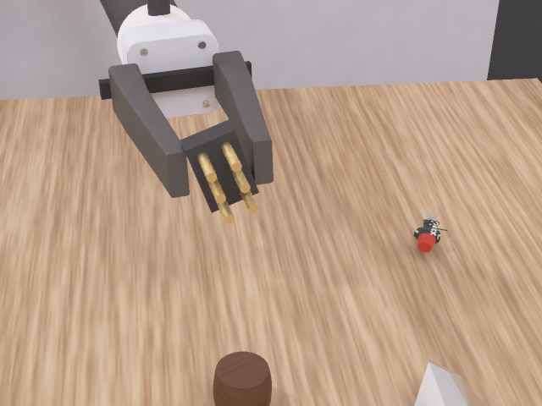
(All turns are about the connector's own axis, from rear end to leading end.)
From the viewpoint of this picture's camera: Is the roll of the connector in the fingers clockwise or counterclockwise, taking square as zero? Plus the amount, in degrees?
counterclockwise, 17°

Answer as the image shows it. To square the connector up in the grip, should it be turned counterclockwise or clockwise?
clockwise

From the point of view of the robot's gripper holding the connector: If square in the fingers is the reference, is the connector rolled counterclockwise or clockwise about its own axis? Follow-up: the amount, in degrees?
clockwise, 17°
